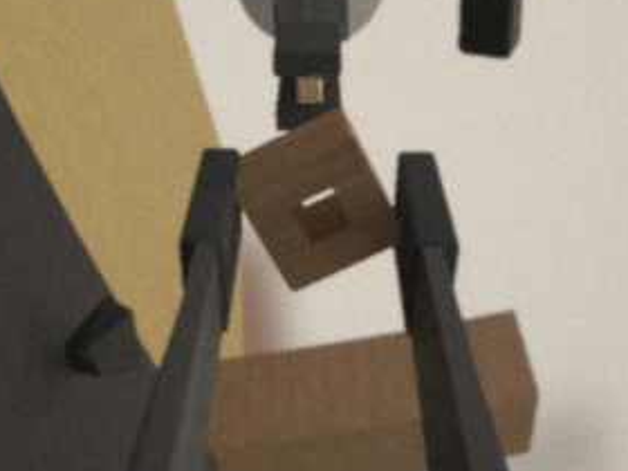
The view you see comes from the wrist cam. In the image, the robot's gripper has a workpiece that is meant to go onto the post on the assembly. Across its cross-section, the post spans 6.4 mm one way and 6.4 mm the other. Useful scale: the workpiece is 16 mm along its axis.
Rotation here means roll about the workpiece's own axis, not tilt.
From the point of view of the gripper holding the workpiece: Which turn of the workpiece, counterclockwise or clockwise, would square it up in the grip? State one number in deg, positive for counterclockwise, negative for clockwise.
-27

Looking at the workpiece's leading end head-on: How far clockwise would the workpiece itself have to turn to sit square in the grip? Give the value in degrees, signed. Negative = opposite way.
-27

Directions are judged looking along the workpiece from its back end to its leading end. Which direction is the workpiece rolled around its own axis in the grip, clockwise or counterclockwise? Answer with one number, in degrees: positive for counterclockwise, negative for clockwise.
27

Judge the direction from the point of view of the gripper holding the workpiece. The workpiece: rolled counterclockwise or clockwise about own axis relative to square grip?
counterclockwise
